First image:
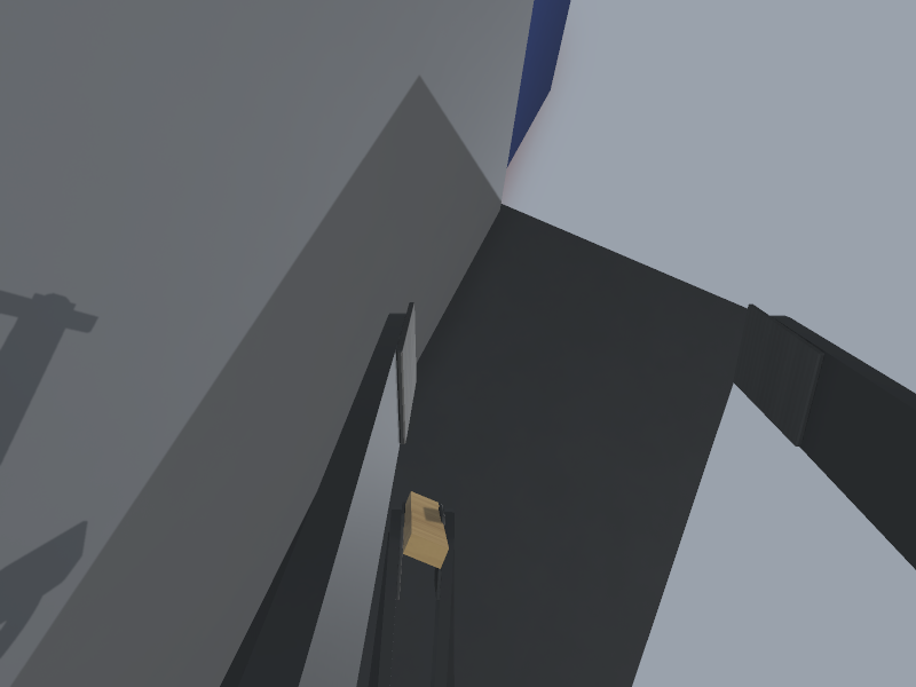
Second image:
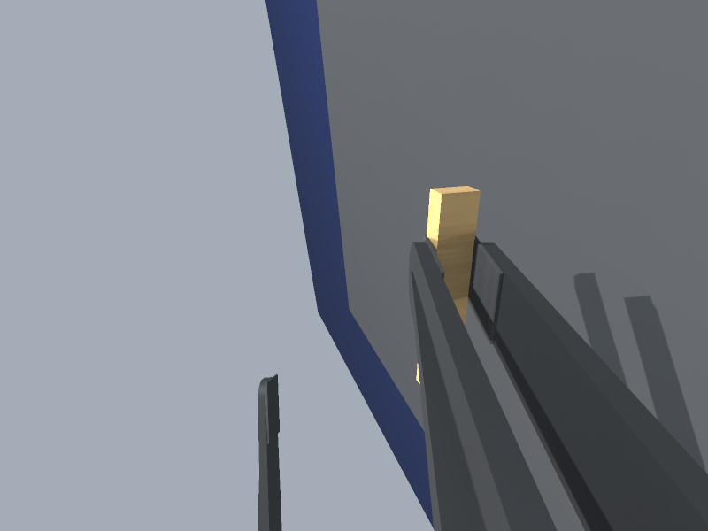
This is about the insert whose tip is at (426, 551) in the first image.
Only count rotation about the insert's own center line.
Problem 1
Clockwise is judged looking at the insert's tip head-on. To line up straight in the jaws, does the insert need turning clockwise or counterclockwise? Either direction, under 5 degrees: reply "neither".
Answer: Counterclockwise

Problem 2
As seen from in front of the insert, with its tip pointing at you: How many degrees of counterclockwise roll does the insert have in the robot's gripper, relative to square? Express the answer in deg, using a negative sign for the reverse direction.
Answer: -20

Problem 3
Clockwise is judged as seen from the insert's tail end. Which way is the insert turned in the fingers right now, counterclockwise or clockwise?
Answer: Counterclockwise

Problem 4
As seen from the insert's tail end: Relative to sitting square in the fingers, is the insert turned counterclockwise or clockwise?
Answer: Counterclockwise
